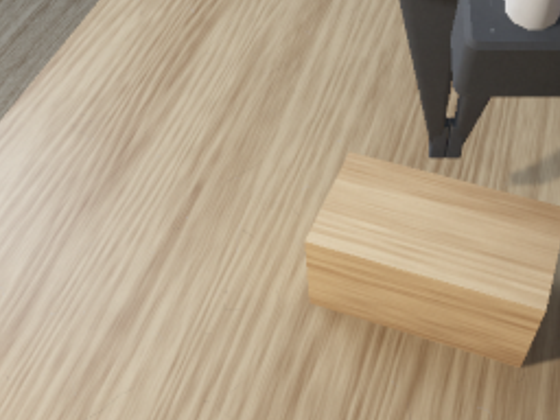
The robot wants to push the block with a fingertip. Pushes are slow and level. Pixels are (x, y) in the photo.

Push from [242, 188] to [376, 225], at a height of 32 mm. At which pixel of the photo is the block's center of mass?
[433, 257]

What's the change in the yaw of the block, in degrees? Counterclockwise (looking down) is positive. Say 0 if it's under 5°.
0
